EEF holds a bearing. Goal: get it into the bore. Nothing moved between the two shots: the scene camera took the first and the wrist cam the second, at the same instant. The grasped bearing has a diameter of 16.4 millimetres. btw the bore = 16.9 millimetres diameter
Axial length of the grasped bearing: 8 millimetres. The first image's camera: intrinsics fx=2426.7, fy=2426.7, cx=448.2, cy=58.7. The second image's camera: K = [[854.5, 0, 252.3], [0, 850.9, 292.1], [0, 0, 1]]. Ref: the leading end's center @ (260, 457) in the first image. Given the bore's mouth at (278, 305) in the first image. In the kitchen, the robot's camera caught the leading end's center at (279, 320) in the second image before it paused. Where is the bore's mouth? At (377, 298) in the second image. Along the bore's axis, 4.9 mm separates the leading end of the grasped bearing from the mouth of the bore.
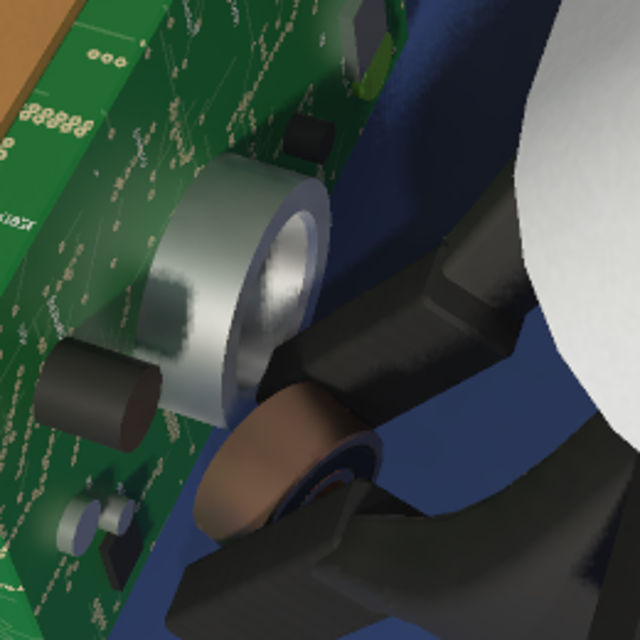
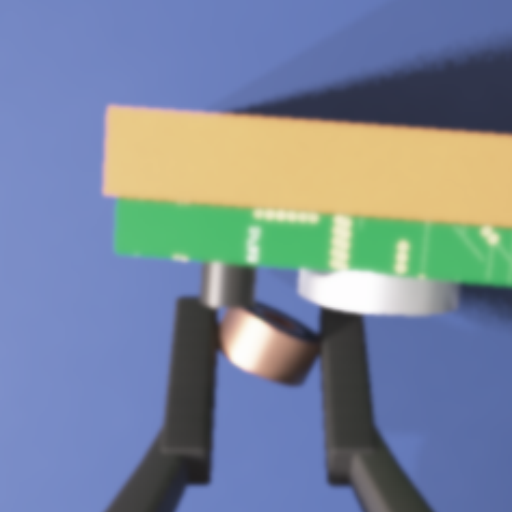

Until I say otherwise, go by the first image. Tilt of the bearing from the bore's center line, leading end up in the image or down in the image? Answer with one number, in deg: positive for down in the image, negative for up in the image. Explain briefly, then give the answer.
Leading end at (260, 457)
10 mm back along its center line: (340, 525)
If it were straight, that would be at (363, 491)
The difference has a component of 38.7 px down in the image
At about 11.57 px/mm, that's 38.7 / 11.57 = 3.3 mm
Its back end leans asin(3.3 / 10) = 19° that way, so its leading end points up in the image
Final answer: -19
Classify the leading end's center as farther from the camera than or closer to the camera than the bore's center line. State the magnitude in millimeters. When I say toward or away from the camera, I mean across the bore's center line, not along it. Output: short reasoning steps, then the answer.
The first image: leading end at (260, 457), bore at (278, 305)
The second image: leading end at (279, 320), bore at (377, 298)
Let g be the gap along the axis, d the offset away from the first image's camera, and s the offset downward in the first image
s ≈ 13.5 mm
In the first image it looks 2.7 mm out along the axis: 0.96 g + 0.29 d - 0.01 s = 2.7
In the second image it looks 5.1 mm out along the axis: 0.99 g - 0.16 d - 0.06 s = 5.1
Solving: g = 4.9 mm, d = -6.5 mm
Final answer: Closer, 6.5 mm
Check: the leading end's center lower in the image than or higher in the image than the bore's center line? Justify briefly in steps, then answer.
Leading end at (260, 457), bore at (278, 305)
Gap along the axis ≈ 4.9 mm
Pushed straight in, it lands at (211, 440)
Its miss has a component of 149.6 px down in the image
Scale that way ≈ 11.05 px/mm
Offset = 149.6 / 11.05 = 13.5 mm
Final answer: Lower
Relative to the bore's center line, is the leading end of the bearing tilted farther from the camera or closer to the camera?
Farther
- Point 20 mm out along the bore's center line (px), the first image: (478, 368)
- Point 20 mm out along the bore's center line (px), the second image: (364, 419)
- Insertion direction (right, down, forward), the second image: [0.07, -0.98, -0.17]
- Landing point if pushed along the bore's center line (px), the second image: (281, 290)
